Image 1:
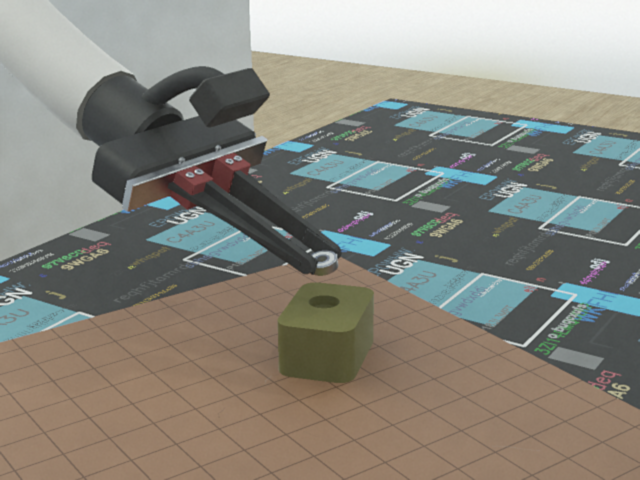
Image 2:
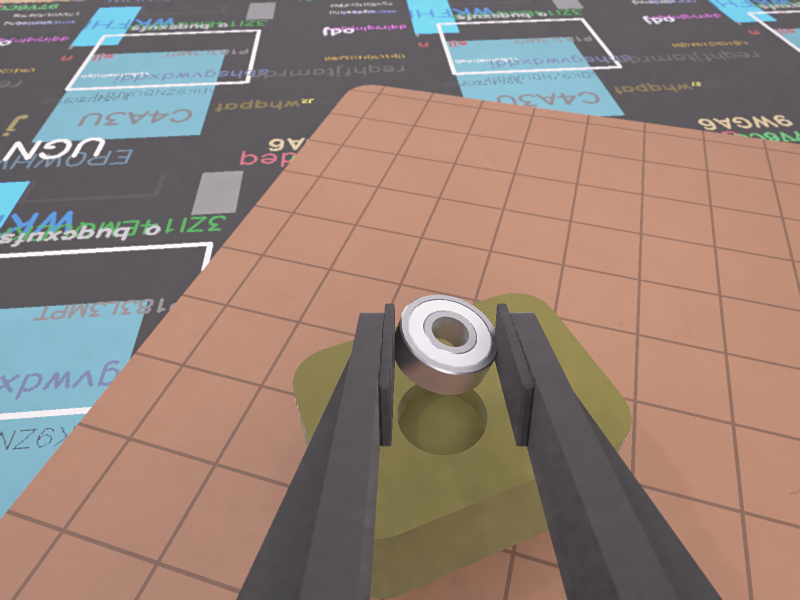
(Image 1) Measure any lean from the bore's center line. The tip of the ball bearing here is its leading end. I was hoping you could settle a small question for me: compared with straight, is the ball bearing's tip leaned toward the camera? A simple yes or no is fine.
No
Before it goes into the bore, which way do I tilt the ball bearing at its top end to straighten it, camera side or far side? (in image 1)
Far side
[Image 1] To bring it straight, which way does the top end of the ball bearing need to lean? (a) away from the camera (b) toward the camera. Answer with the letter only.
a
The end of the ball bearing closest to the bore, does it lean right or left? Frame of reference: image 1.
It leans right.
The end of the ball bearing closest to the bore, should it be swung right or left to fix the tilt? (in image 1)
It should be swung left.
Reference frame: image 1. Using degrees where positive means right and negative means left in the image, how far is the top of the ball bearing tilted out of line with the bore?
-9°
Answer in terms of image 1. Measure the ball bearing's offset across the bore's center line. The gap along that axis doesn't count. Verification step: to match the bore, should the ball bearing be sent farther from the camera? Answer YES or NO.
NO
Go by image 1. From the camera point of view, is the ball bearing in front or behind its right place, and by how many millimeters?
Behind, 2 mm
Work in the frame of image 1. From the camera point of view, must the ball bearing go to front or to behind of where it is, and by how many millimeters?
To front, 2 mm
